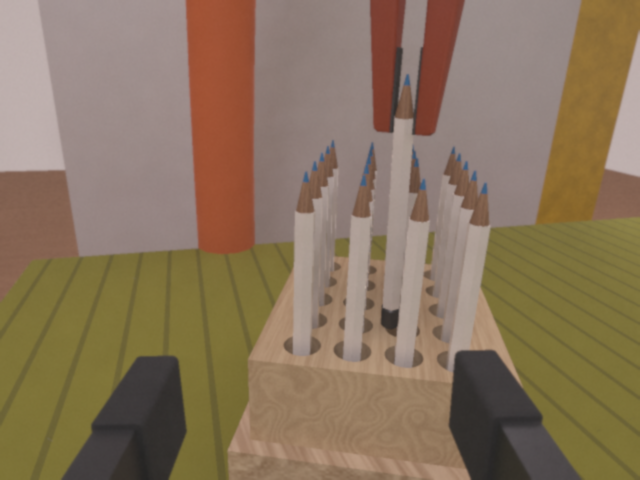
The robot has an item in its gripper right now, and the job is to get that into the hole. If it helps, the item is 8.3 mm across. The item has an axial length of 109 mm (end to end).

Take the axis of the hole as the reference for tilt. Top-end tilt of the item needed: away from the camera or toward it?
The top end needs tilting 6° away from the camera.

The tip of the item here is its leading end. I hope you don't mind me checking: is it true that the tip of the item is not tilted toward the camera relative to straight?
Yes

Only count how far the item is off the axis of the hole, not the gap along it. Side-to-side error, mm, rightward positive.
-6.0 mm

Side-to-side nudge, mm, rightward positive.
6.0 mm

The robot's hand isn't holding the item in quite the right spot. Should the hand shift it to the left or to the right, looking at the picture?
It should shift it to the right.
